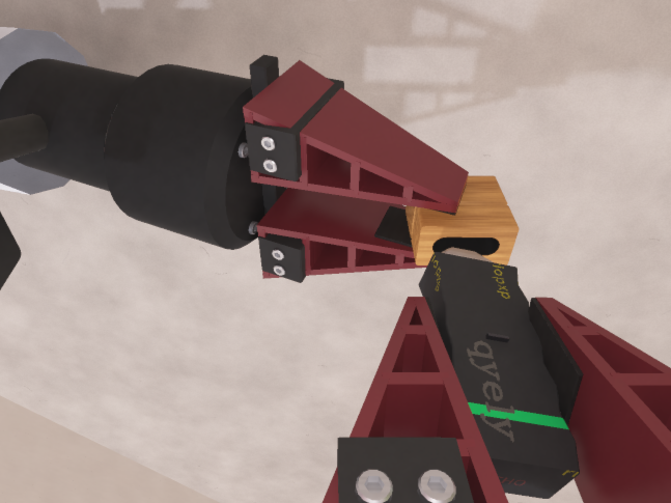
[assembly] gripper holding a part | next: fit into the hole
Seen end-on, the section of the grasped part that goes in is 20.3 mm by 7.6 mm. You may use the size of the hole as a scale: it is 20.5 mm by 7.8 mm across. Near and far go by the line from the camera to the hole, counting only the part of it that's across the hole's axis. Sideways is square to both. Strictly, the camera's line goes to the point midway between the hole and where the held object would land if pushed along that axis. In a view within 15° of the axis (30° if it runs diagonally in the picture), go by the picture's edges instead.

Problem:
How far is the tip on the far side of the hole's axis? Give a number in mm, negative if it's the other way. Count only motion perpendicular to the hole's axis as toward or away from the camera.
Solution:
-4.7

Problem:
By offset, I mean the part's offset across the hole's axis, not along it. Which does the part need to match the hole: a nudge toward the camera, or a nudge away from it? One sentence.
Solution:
It needs a nudge away from the camera.

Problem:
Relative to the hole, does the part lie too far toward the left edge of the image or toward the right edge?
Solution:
It lies too far toward the left edge.

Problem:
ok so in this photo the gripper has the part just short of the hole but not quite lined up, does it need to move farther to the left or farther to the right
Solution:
farther to the right

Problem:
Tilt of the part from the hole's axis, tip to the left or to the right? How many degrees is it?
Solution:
right, 3.1°

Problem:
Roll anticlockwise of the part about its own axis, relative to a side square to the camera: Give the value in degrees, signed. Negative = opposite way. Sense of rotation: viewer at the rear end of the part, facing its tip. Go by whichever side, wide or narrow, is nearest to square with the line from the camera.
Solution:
-29.6

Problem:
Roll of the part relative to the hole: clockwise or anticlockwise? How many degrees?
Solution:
clockwise, 11.4°

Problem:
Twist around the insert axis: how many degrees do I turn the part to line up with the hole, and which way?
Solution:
11.4°, counterclockwise

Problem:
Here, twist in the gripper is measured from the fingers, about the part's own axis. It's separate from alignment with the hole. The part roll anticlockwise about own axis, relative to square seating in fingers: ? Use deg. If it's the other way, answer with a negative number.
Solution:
-11.2
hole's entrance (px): (465, 246)
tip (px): (461, 253)
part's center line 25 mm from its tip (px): (477, 324)
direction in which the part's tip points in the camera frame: [0.06, -0.61, 0.79]
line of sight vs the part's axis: 45.7°
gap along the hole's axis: 6.8 mm
